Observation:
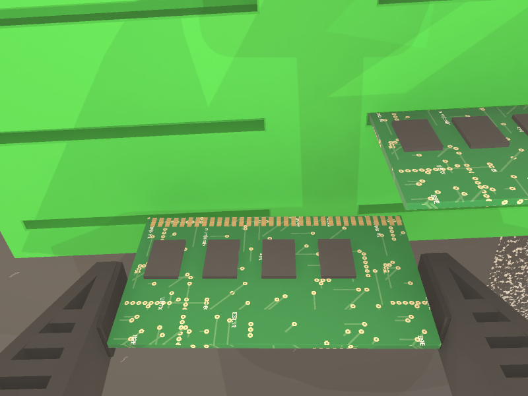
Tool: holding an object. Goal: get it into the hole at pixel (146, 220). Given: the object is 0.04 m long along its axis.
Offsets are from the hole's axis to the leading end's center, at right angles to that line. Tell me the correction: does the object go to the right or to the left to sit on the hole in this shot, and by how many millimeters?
To the left, 35.0 millimeters

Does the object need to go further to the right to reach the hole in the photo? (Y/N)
N

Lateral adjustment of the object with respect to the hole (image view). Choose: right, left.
Left

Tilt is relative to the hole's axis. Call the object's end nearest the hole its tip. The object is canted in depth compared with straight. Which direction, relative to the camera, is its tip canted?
Toward the camera

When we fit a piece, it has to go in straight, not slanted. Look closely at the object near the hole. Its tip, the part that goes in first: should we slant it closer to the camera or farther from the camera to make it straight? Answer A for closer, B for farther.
B

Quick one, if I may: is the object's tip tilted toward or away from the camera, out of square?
Toward

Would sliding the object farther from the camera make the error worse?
No
